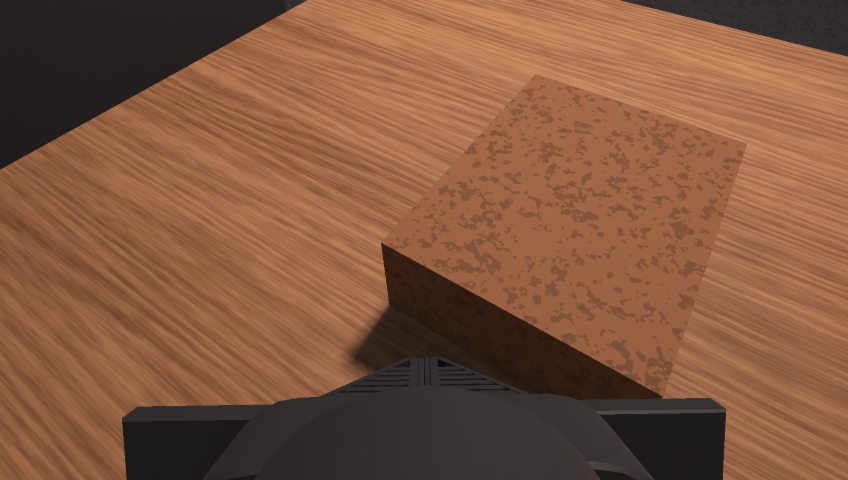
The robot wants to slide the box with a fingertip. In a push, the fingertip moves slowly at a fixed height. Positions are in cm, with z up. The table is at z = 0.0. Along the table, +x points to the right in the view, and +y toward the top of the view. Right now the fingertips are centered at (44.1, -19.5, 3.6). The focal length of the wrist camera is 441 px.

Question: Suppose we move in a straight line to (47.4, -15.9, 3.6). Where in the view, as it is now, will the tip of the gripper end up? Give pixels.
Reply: (513, 272)

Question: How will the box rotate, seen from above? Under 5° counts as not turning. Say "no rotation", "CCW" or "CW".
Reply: no rotation
